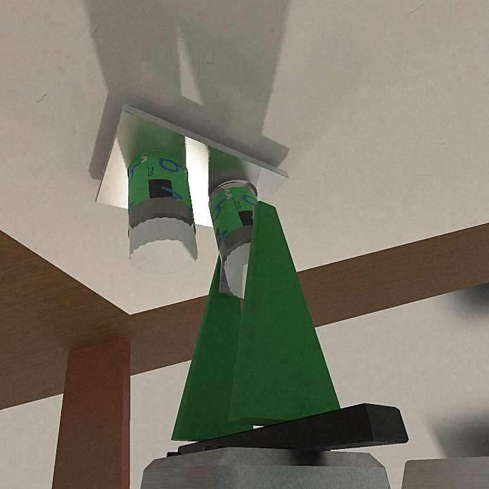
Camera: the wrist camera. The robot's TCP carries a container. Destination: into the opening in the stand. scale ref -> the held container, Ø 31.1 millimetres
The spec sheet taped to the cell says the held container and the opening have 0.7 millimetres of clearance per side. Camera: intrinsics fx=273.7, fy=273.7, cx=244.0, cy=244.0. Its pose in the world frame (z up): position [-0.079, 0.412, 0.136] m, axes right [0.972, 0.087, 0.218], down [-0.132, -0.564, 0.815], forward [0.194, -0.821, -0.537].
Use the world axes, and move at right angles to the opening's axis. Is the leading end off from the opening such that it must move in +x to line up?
yes
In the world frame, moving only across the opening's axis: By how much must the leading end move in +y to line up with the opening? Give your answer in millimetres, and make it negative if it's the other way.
-1
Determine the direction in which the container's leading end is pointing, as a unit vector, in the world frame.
[0.01, -0.21, -0.98]
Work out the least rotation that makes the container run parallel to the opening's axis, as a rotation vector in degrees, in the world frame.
[12, 0, 0]
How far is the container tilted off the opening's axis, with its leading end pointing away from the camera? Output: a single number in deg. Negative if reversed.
12
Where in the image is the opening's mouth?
(233, 198)
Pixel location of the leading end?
(231, 201)
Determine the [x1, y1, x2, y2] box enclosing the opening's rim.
[209, 179, 257, 214]
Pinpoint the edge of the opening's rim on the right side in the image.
(257, 192)
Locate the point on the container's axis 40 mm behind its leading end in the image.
(245, 242)
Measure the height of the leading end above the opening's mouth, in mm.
3 mm
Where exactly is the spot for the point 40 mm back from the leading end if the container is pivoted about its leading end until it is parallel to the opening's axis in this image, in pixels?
(245, 252)
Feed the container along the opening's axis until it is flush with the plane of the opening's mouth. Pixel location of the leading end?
(230, 197)
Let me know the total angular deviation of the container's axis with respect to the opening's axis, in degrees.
12 degrees
